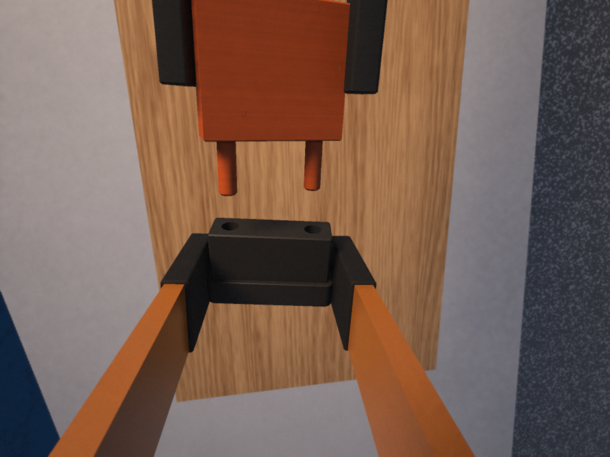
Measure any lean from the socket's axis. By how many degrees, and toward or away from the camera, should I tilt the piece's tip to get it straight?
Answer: 8 degrees, away from the camera.
